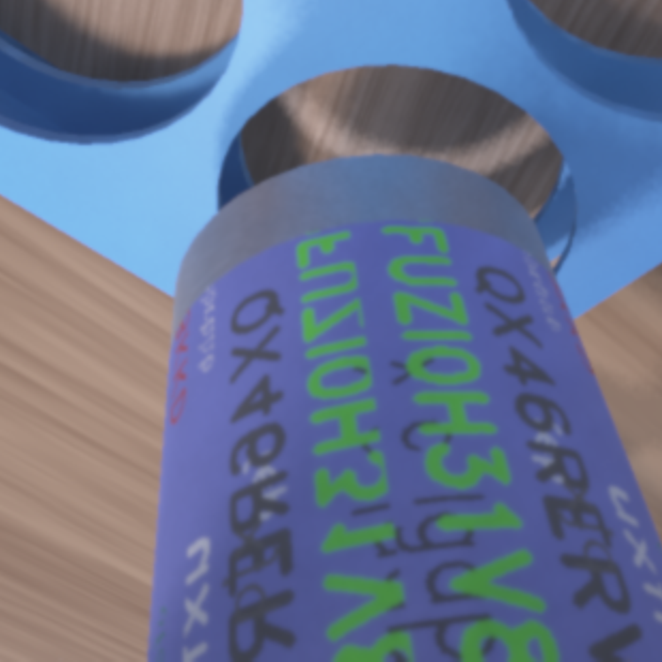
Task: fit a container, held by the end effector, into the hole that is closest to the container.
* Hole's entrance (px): [393, 221]
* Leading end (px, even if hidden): [361, 286]
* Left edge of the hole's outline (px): [216, 201]
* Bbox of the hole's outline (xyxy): [217, 65, 576, 342]
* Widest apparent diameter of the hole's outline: 360 px
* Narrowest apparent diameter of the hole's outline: 276 px
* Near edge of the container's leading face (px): [375, 156]
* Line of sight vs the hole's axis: 40 degrees
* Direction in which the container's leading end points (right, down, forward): [-0.11, -0.63, 0.77]
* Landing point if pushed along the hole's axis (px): [368, 227]

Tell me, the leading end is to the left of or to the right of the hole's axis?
Left

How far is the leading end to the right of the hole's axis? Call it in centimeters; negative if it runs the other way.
-0.42

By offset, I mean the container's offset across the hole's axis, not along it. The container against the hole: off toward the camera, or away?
away

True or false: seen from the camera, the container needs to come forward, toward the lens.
True

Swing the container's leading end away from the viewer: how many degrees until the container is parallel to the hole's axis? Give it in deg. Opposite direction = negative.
3

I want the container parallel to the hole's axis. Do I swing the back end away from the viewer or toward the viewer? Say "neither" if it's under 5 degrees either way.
neither

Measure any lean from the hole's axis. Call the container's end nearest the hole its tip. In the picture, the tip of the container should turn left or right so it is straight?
right

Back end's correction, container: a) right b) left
b
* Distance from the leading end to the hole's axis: 0.48 cm
